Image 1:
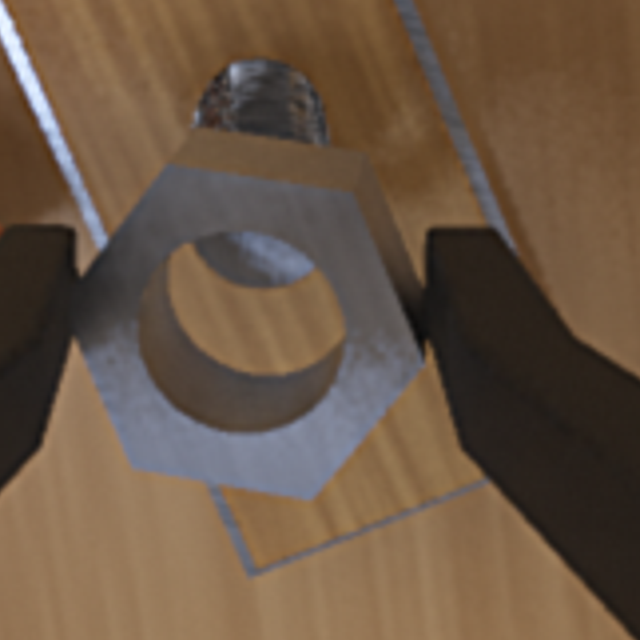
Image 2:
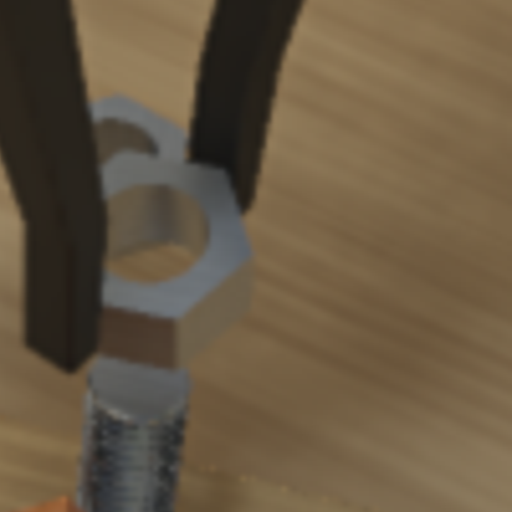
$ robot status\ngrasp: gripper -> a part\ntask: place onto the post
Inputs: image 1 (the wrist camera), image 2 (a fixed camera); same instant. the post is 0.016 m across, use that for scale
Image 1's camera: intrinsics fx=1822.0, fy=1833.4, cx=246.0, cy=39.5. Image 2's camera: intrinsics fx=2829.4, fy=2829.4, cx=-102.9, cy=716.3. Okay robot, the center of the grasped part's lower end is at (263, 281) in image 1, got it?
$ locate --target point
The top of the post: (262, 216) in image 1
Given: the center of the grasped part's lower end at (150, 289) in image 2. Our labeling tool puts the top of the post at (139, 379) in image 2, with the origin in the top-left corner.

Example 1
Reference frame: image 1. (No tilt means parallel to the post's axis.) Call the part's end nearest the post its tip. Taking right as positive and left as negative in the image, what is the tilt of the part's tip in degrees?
8°
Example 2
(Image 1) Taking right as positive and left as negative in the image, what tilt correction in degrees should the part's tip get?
-8°
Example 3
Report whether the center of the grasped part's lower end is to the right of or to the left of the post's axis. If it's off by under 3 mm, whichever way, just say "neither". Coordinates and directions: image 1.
neither
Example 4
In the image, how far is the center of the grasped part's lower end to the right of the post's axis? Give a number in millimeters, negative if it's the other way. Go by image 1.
0.0
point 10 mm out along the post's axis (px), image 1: (262, 246)
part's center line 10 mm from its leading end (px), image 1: (246, 319)
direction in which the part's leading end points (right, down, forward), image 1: [0.15, -0.17, 0.97]
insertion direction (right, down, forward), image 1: [0.00, -0.17, 0.98]
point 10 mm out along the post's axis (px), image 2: (144, 335)
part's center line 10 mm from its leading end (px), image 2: (149, 248)
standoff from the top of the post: 20.4 mm
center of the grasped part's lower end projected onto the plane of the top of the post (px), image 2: (140, 379)
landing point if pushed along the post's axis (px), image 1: (262, 218)
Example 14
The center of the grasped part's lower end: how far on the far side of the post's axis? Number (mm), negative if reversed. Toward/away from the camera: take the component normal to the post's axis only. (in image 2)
-0.1
